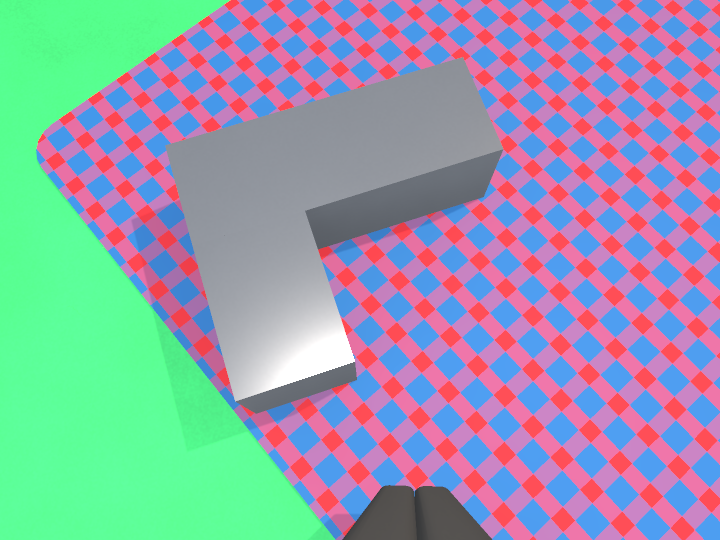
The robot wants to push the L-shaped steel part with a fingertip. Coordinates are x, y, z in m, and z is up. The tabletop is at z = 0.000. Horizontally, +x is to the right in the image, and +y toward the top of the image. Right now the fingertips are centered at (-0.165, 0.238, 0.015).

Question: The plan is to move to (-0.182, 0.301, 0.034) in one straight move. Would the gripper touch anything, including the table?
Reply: Yes.
